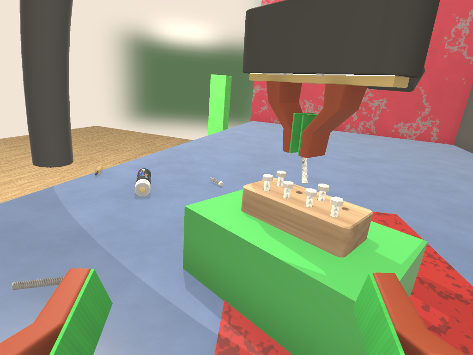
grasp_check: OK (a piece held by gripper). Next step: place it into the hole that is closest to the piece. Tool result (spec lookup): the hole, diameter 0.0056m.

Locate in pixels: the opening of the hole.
(299, 192)
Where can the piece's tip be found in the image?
(304, 183)
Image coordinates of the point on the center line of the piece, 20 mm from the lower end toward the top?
(304, 157)
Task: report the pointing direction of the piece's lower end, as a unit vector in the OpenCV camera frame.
[0.02, 1.00, 0.08]
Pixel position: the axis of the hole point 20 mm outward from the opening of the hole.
(303, 168)
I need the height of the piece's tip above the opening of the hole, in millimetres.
9 mm
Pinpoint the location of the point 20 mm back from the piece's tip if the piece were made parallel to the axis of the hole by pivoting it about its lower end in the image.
(308, 158)
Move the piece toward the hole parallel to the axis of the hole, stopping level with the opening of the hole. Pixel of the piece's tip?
(302, 193)
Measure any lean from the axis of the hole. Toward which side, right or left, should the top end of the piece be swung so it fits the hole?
right
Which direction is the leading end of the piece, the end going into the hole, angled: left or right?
right
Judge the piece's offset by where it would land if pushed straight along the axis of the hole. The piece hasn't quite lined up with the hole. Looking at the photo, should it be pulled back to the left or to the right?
It should be pulled back to the left.
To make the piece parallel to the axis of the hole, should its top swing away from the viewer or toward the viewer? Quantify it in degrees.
Can't tell exactly from this view: somewhere between 29° toward and 0°. A closer look or another angle would help.
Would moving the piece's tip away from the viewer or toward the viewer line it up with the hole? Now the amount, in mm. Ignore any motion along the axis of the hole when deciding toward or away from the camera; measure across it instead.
Hard to tell from this view: probably between 0 mm and 11 mm away. I'd look again from closer, or from another side.
